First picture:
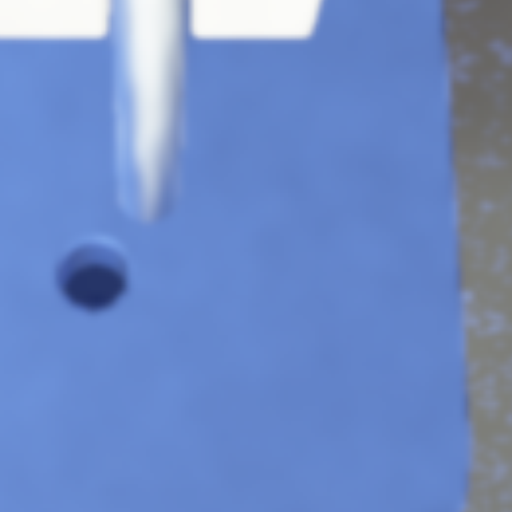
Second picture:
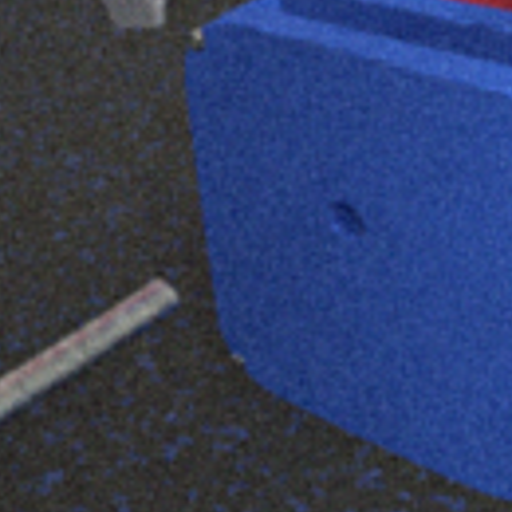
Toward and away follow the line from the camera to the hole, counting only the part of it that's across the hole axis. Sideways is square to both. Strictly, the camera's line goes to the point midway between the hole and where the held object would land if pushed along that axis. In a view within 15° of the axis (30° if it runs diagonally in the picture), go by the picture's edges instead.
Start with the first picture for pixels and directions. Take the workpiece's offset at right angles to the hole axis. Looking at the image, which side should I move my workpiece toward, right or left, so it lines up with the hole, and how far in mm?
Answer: Left, 5.2 mm
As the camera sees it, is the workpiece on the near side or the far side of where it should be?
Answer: the near side
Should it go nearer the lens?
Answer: No
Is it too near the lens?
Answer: Yes
